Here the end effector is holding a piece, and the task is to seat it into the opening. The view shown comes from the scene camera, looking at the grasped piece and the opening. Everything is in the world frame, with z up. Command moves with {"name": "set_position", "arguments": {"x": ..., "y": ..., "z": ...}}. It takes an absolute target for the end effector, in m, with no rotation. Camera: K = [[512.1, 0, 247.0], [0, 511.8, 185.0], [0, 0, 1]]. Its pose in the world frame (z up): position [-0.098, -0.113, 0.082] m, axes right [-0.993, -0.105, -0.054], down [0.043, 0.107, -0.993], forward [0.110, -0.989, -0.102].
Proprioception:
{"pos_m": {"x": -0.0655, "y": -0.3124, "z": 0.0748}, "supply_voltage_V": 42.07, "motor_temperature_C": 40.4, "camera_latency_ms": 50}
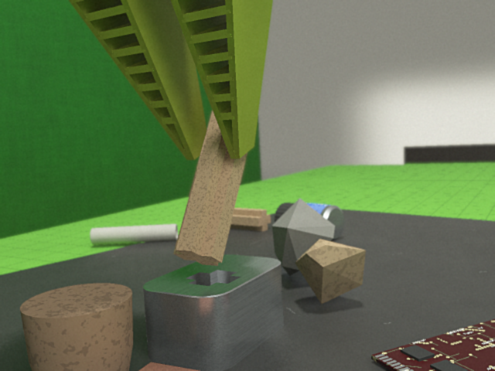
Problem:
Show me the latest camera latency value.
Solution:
50 ms

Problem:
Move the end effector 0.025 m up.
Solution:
{"name": "set_position", "arguments": {"x": -0.0655, "y": -0.3124, "z": 0.0998}}
